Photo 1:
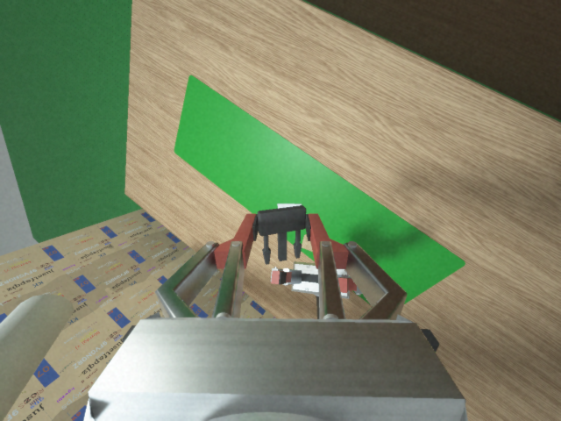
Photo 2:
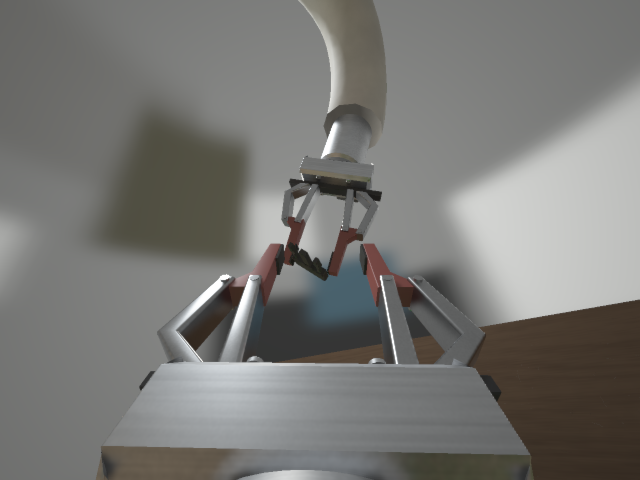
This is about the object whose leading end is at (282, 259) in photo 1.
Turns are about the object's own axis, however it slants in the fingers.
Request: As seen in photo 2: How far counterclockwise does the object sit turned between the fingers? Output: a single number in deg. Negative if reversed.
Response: -18
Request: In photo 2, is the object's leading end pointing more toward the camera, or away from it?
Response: Toward
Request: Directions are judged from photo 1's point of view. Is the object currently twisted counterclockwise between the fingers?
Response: Yes
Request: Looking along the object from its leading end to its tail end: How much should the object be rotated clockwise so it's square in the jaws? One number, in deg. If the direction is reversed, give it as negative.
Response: -18
